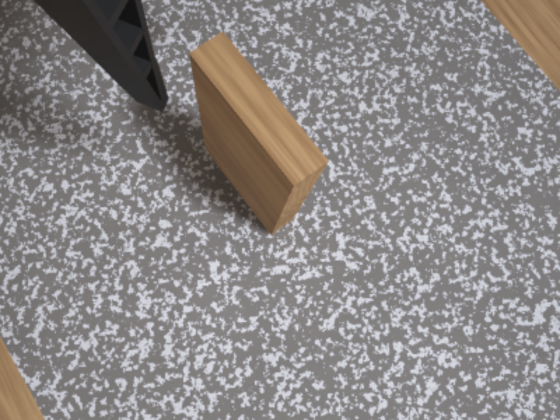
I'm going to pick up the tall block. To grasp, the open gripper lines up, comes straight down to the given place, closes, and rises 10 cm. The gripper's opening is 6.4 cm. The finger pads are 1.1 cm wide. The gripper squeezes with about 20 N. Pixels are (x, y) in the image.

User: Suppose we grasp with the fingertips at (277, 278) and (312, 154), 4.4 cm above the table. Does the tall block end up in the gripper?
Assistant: No
